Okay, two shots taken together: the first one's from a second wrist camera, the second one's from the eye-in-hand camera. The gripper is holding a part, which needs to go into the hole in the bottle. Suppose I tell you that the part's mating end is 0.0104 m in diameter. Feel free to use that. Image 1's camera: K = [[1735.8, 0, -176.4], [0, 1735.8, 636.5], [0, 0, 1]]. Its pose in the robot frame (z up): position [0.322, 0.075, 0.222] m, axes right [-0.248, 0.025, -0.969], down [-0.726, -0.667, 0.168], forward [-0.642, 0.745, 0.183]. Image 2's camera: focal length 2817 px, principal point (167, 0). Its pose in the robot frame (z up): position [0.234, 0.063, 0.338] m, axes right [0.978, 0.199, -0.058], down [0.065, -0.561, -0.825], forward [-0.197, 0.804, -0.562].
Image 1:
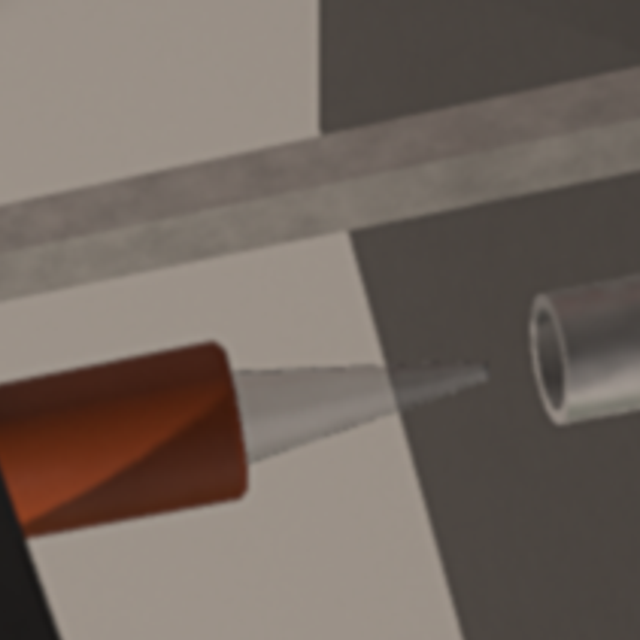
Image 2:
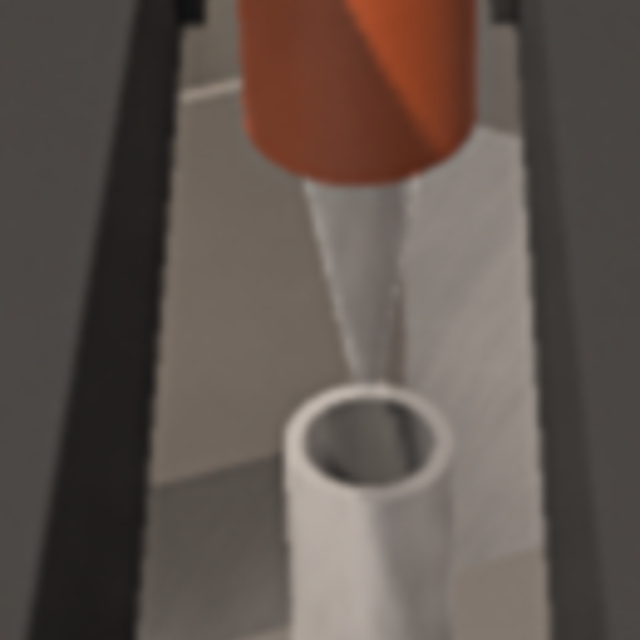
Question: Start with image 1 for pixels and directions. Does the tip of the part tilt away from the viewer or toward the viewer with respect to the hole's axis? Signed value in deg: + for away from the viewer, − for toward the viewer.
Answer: 0

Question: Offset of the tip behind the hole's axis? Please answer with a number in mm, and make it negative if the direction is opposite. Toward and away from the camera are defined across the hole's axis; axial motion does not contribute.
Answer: 0.1

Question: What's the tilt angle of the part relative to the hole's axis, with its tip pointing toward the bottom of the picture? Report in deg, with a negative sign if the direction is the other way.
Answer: 0
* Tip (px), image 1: (486, 370)
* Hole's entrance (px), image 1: (549, 359)
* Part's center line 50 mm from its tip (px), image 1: (20, 460)
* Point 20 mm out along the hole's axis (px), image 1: (354, 396)
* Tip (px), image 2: (367, 382)
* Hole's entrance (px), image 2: (368, 441)
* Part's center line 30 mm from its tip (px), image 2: (359, 84)
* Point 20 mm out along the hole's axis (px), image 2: (364, 253)
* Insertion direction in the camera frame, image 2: [0.06, 0.83, 0.56]
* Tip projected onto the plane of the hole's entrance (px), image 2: (368, 440)
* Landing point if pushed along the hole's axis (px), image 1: (549, 358)
